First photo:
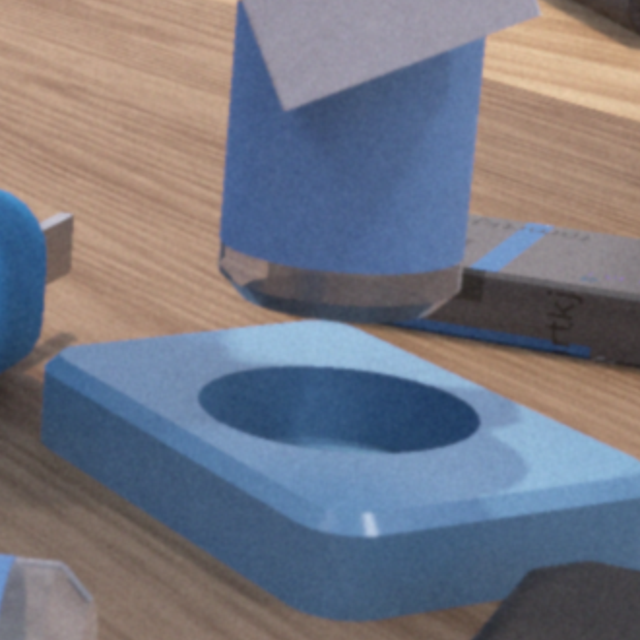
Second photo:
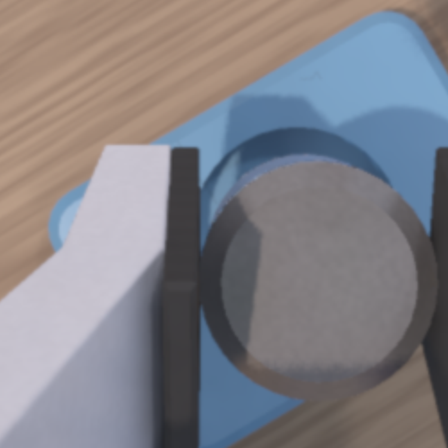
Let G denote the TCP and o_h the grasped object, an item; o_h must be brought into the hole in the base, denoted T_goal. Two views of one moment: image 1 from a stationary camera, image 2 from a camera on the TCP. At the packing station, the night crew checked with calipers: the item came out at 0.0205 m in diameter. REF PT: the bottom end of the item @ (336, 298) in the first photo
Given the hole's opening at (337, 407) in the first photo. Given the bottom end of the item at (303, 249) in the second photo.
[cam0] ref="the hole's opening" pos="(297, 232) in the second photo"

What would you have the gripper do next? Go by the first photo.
It's lined up and straight, so guide it straight in.
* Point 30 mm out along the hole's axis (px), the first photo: (367, 66)
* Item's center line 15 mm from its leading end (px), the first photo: (351, 126)
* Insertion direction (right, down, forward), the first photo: [-0.03, 0.96, 0.27]
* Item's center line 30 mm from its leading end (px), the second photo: (318, 282)
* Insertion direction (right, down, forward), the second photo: [0.00, 0.00, 1.00]
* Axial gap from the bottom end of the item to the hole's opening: 9.8 mm
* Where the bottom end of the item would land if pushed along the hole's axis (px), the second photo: (297, 241)
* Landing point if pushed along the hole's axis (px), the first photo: (326, 407)
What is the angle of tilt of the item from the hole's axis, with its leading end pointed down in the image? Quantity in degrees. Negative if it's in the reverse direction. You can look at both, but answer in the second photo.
0
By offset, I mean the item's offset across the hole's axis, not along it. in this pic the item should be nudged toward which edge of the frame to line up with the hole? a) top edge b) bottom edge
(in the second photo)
a
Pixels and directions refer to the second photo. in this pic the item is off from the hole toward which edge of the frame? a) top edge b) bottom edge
b
